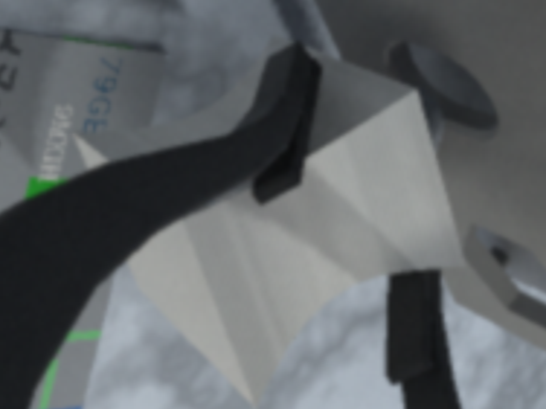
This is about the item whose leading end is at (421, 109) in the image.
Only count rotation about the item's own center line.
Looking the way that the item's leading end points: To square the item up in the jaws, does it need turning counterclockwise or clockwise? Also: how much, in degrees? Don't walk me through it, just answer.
11 degrees counterclockwise

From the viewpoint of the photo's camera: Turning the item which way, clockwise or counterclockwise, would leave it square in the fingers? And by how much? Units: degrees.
11 degrees counterclockwise
